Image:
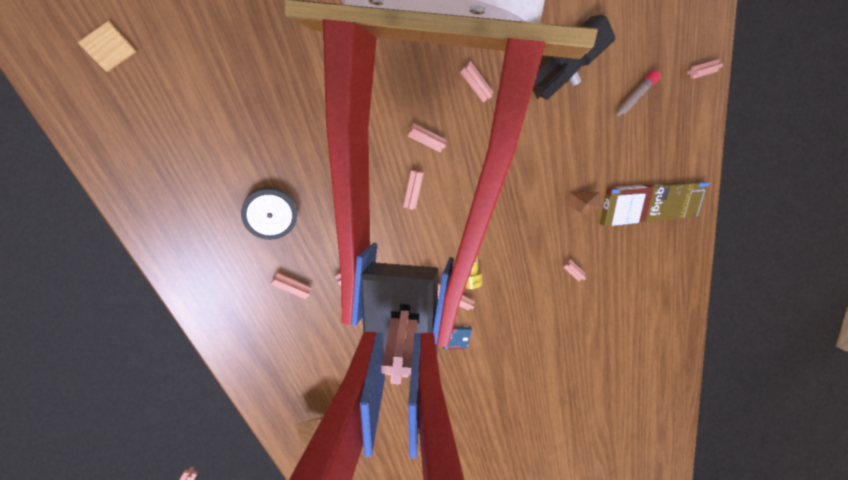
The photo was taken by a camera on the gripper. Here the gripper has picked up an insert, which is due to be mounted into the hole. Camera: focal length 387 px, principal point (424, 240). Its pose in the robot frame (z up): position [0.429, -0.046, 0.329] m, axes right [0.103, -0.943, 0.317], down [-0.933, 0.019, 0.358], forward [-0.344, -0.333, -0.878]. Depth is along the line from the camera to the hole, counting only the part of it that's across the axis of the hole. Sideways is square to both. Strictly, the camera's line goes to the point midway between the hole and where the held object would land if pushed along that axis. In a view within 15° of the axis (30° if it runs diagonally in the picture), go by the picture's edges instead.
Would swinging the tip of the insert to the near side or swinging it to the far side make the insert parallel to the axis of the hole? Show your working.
Tip at (404, 322)
30 mm back along its center line: (398, 365)
If it were straight, that would be at (384, 364)
The difference has a component of 4.5 px to the near side
At about 2.18 px/mm, that's 4.5 / 2.18 = 2.1 mm
Its back end leans asin(2.1 / 30) = 4° that way, so its tip points to the far side
Answer: near side
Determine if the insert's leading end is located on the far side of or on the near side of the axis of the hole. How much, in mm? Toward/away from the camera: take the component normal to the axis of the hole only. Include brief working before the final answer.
Tip at (404, 322), hole at (405, 317)
Gap along the axis ≈ 1.1 mm
Pushed straight in, it lands at (404, 321)
Its miss has a component of 3.7 px to the far side
Scale that way ≈ 1.92 px/mm
Offset = 3.7 / 1.92 = 1.9 mm
Answer: 1.9 mm to the far side
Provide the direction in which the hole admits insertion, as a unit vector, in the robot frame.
[0.00, -0.50, -0.86]
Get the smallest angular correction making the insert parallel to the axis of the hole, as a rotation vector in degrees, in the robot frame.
[-10, -1, 1]
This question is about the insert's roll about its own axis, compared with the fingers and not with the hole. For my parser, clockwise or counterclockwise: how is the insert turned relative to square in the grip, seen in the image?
clockwise
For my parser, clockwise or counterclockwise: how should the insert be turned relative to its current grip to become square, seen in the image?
counterclockwise
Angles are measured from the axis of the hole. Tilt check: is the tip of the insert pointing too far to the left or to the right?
left
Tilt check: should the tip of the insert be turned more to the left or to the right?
right
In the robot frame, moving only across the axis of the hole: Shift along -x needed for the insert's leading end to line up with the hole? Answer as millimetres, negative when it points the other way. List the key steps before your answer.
Move right ≈ -0.7 mm, along [-0.30, -0.82, 0.48]
Move to the far side ≈ -1.9 mm, along [-0.95, 0.26, -0.15]
x: -0.7 × -0.3 + -1.9 × -0.95 = 2.0 mm
Answer: -2.0
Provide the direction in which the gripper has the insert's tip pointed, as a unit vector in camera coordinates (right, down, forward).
[0.03, -0.33, 0.95]
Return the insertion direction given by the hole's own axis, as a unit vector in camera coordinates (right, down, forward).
[0.20, -0.32, 0.93]
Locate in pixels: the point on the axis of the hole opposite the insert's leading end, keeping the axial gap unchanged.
(404, 318)
